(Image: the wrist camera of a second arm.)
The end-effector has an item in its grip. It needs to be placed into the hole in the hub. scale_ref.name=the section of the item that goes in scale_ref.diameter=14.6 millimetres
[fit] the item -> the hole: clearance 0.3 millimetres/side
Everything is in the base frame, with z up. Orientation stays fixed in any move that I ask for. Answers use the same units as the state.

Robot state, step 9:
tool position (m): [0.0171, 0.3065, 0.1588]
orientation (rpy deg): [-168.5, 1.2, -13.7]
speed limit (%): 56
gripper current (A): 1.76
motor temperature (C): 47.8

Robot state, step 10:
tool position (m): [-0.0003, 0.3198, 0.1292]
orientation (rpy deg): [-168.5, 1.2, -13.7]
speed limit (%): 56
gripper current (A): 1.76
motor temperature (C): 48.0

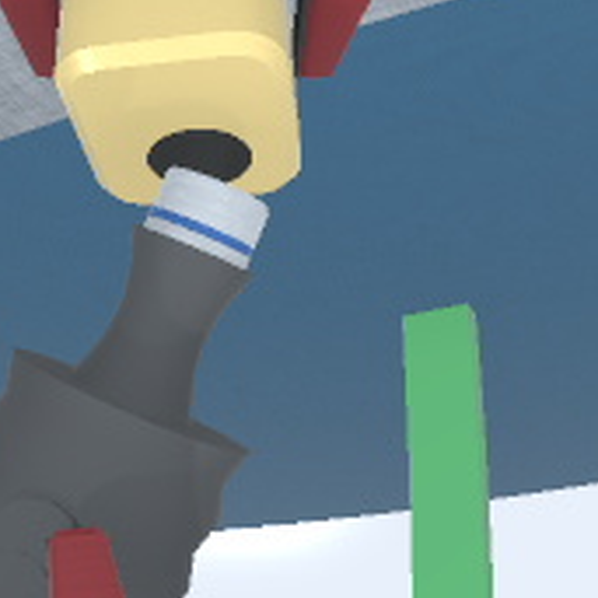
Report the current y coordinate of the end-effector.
0.3198
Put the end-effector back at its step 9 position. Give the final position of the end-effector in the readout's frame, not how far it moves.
[0.0171, 0.3065, 0.1588]
